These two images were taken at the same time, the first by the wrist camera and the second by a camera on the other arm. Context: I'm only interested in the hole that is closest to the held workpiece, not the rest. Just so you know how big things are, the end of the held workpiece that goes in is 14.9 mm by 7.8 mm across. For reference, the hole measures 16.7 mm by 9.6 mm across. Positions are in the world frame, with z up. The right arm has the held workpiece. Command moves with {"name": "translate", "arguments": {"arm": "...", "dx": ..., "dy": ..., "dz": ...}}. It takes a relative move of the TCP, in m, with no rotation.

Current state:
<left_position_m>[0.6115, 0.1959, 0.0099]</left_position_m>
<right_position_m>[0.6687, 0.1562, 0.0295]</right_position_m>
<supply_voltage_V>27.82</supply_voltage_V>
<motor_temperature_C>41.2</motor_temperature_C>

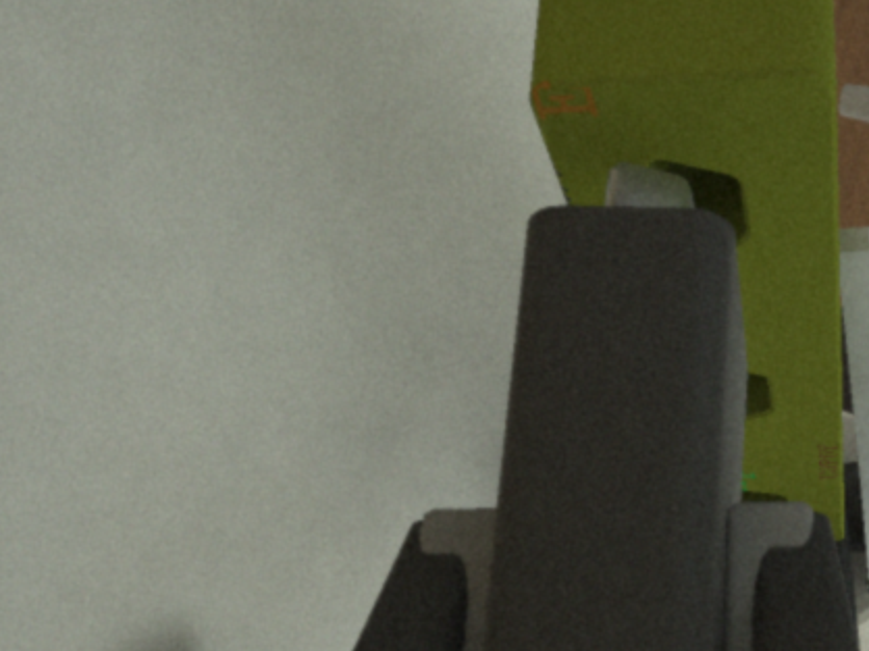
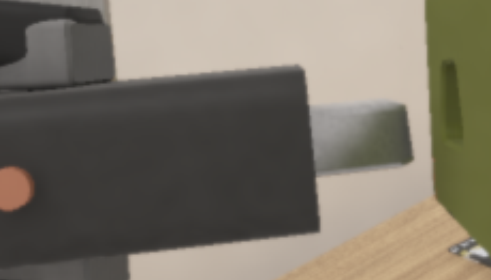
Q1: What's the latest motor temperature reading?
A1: 41.2 C

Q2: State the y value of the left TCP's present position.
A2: 0.1959
